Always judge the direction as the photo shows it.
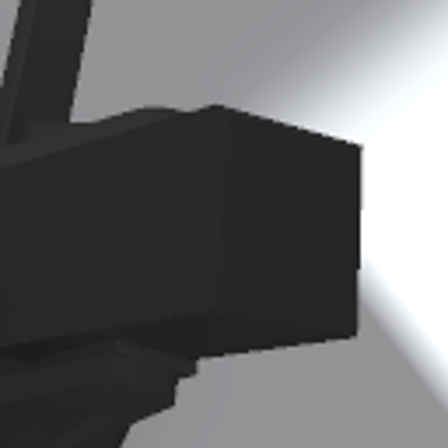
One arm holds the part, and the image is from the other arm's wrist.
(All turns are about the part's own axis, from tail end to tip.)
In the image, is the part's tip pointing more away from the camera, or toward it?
toward
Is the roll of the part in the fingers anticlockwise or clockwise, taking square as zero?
anticlockwise
